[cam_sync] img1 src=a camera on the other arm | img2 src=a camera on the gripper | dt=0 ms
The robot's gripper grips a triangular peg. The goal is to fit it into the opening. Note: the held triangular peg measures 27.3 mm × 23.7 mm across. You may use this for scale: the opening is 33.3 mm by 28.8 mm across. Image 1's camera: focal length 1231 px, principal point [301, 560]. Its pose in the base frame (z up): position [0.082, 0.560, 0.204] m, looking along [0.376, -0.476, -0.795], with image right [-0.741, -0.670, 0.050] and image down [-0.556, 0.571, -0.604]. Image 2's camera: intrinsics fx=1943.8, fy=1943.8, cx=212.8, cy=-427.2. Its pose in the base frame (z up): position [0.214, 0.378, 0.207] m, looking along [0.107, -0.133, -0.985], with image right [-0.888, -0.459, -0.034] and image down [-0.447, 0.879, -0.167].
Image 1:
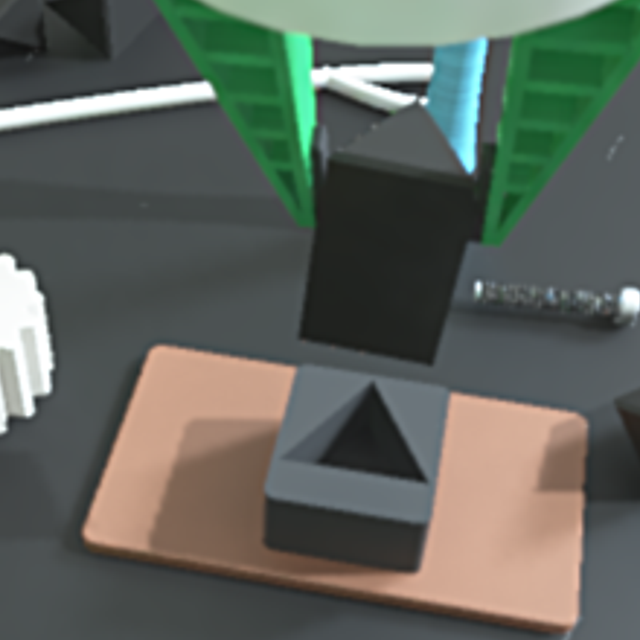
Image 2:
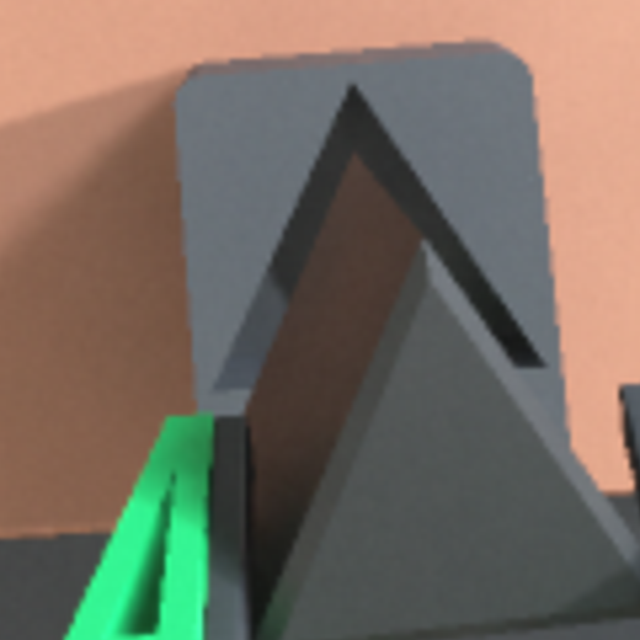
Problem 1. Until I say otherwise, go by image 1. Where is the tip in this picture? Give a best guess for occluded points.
[369, 330]

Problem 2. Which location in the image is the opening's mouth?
[360, 439]

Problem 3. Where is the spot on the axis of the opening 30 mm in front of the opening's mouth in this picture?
[374, 338]

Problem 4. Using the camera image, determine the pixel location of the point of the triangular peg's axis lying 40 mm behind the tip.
[405, 163]

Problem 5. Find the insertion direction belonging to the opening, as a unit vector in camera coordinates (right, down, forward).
[-0.05, 0.60, 0.80]

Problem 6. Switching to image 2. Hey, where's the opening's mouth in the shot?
[369, 277]

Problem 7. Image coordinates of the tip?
[372, 344]

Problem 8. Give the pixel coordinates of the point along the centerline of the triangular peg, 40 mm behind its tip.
[444, 485]

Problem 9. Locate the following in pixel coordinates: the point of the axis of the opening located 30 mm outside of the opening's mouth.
[385, 345]

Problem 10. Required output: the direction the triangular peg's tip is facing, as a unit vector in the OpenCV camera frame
[-0.03, 0.17, 0.99]

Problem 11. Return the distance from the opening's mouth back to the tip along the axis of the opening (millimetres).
31.5 mm

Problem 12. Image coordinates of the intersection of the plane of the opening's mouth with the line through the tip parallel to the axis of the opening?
[357, 273]

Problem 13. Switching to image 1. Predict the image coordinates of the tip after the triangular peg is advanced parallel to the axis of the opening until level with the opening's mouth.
[356, 437]

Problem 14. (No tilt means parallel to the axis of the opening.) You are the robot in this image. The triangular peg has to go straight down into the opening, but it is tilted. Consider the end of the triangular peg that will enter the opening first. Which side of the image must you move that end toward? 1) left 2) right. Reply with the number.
2

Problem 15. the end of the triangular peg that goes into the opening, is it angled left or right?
left

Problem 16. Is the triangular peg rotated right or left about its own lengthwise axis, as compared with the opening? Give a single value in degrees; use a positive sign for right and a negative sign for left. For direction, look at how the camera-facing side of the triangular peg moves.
1.0

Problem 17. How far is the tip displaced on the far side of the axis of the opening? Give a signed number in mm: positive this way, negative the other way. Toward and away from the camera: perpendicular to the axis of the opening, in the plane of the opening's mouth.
0.6

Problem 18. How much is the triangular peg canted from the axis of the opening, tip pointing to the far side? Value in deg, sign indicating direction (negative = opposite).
0.6

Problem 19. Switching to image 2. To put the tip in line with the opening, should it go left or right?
Right

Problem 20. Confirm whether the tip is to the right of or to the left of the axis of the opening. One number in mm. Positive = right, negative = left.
-1.2
